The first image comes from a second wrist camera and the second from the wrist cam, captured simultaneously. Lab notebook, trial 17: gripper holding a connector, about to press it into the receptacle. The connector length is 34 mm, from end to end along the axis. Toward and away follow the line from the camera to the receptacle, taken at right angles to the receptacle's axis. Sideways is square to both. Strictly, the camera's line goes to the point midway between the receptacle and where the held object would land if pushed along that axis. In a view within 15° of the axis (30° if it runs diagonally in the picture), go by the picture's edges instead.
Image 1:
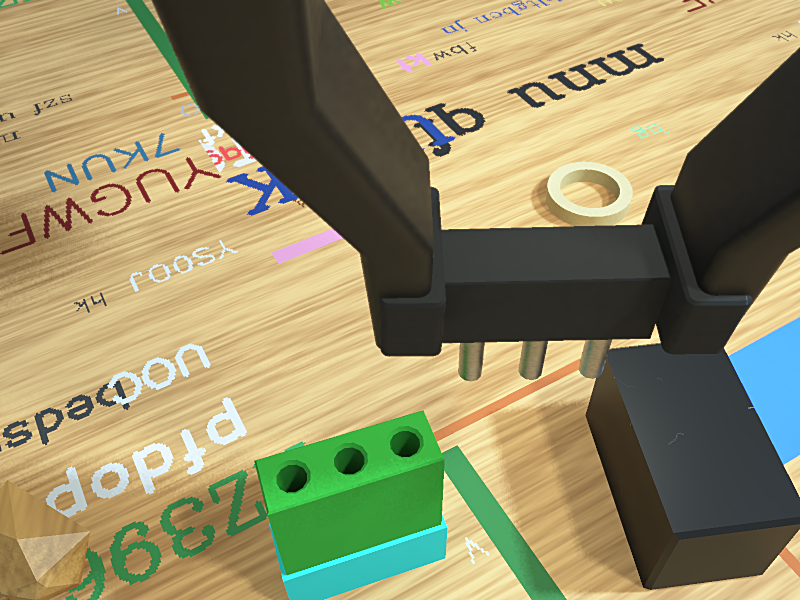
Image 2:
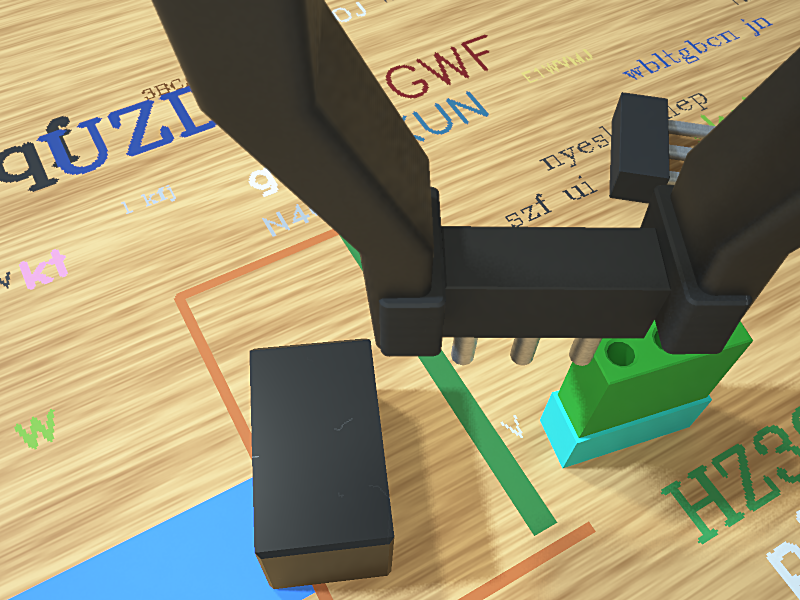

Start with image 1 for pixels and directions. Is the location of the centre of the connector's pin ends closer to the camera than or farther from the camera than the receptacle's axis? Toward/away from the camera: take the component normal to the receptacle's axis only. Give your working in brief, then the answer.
Image 1: leading end at x=530, y=370, receptacle at x=349, y=459
Image 2: leading end at x=521, y=355, receptacle at x=669, y=338
Let g be the gap along the axis, d the offset away from image 1's camera, and s the offset to the right in image 1
s ≈ 35.7 mm
In image 1 it looks 12.0 mm out along the axis: 0.5 g + 0.84 d - 0.19 s = 12.0
In image 2 it looks -17.9 mm out along the axis: 0.59 g - 0.68 d - 0.44 s = -17.9
Solving: g = 13.1 mm, d = 14.6 mm
Answer: Farther
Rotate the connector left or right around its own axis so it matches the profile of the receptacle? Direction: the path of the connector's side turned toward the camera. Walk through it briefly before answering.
Across its leading end, its midline runs from x=459, y=371 to x=601, y=368
Matched to the receptacle, that would run from x=464, y=390 to x=593, y=351
So it's rolled about 18° left
Answer: Right
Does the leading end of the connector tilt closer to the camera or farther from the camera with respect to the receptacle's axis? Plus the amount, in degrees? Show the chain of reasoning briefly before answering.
Leading end at x=530, y=370
30 mm back along its center line: x=549, y=267
If it were straight, that would be at x=548, y=266
The difference has a component of 1.1 px closer to the camera
At about 4.24 px/mm, that's 1.1 / 4.24 = 0.3 mm
Its upper end leans asin(0.3 / 30) = 1° that way, so its leading end points farther from the camera
Answer: Farther, 1 deg
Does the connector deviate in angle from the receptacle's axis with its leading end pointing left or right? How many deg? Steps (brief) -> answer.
Leading end at x=530, y=370
30 mm back along its center line: x=549, y=267
If it were straight, that would be at x=548, y=266
The difference has a component of 0.1 px right
At about 5.91 px/mm, that's 0.1 / 5.91 = 0.0 mm
Its upper end leans asin(0.0 / 30) = 0° that way
Answer: 0 deg
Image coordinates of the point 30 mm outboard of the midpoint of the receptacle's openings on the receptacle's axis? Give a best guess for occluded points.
x=337, y=371
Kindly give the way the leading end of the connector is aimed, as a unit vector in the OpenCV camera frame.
[0.02, 0.66, 0.76]
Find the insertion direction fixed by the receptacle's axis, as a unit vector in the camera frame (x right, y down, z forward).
[0.02, 0.66, 0.75]
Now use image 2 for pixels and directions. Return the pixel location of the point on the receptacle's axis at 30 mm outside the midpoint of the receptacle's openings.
x=718, y=260
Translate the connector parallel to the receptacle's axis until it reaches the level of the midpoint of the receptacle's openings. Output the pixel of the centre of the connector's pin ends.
x=511, y=384
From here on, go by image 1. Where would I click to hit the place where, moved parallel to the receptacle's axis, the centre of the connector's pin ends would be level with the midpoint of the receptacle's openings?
x=523, y=406
